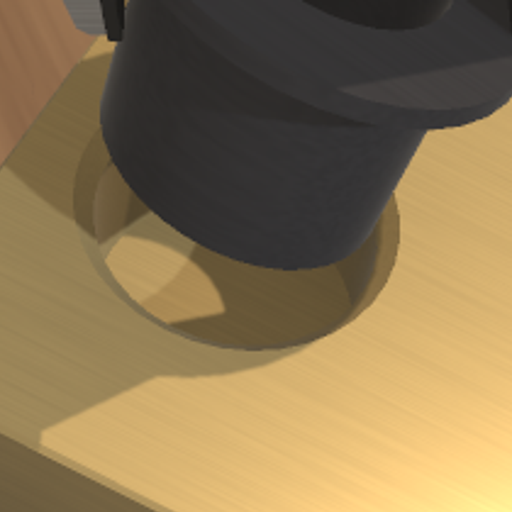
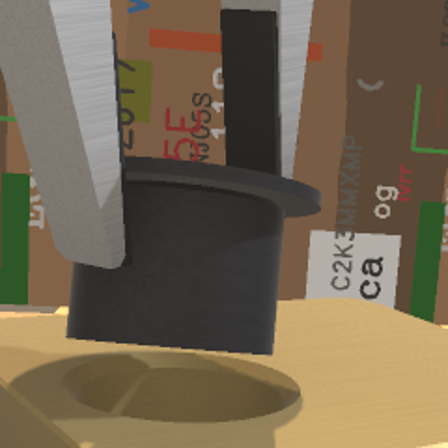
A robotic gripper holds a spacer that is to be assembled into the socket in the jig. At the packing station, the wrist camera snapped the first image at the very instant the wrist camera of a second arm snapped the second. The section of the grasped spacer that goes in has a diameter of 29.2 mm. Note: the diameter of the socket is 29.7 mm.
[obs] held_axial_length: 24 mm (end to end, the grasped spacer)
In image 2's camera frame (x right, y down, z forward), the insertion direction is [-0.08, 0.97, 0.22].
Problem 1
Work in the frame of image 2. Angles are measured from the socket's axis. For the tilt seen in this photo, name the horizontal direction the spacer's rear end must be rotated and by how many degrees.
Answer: Left, 2°
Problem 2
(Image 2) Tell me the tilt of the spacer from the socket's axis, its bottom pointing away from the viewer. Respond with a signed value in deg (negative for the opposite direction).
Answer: -15
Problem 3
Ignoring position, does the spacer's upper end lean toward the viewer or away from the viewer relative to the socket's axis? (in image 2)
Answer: Away
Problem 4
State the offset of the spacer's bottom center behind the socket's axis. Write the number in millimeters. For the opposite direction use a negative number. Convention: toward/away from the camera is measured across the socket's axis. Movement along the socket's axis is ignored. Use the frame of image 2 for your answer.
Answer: 1.5
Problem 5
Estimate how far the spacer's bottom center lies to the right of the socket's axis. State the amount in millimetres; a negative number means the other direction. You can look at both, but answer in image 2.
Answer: -2.0
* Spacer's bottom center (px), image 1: [244, 153]
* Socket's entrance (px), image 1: [239, 209]
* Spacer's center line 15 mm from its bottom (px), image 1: [299, 20]
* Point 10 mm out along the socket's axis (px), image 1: [250, 135]
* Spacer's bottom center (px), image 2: [170, 346]
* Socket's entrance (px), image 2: [183, 383]
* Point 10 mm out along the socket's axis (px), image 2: [186, 315]
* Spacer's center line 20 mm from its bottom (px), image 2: [183, 207]
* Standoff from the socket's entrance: 5.0 mm
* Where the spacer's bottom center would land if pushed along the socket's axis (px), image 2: [169, 380]
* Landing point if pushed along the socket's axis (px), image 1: [239, 189]
